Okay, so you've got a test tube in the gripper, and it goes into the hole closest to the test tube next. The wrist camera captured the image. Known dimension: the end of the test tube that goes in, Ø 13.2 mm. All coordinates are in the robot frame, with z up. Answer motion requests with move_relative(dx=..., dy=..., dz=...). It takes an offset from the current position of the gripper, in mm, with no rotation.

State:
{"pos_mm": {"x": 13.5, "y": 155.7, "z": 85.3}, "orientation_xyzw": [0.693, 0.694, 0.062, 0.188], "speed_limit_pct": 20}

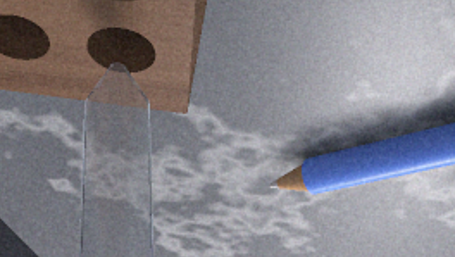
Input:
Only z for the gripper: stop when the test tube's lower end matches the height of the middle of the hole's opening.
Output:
move_relative(dx=0.0, dy=0.0, dz=-4.6)

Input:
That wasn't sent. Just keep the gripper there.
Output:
move_relative(dx=0.0, dy=0.0, dz=0.0)
